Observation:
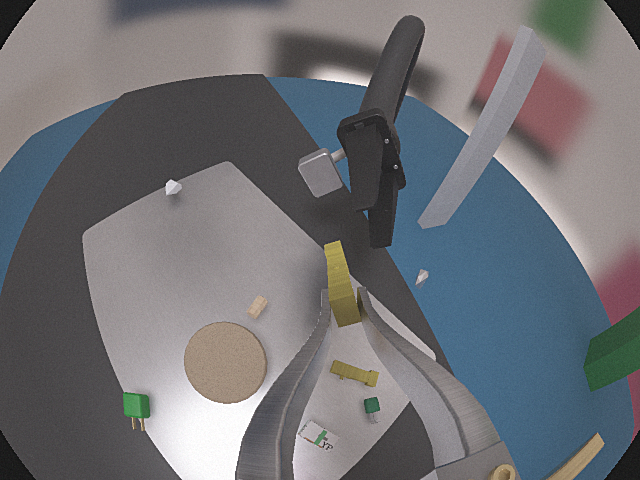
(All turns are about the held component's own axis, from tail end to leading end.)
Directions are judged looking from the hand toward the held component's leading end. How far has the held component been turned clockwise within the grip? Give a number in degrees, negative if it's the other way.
-14
